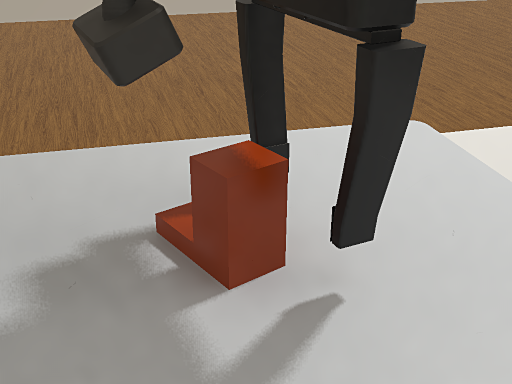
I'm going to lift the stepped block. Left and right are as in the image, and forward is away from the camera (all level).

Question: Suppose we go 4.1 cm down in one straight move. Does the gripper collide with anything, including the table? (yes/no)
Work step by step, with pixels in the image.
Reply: Path of the gripper's tip: (307, 203) to (304, 258)
Height above the table: 3.1 cm to -0.9 cm
After 3.2 cm, a finger hits the table at (286, 212).
Answer: yes
